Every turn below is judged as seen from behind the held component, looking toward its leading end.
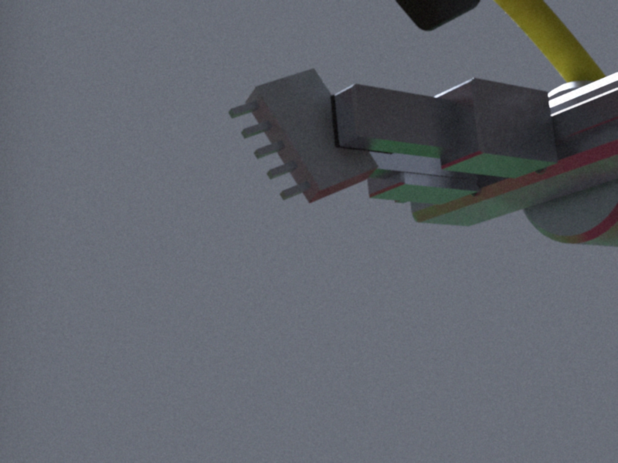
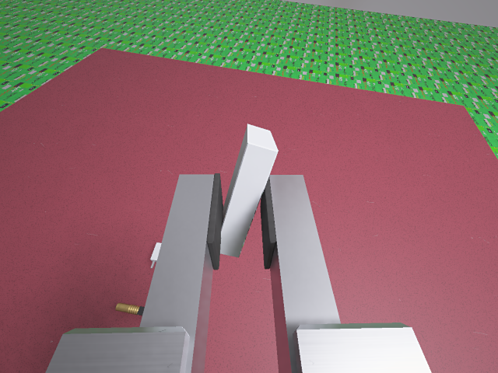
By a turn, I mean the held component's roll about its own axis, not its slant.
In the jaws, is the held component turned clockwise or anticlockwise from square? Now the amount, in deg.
Clockwise, 16°
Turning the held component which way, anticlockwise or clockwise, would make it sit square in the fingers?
Anticlockwise
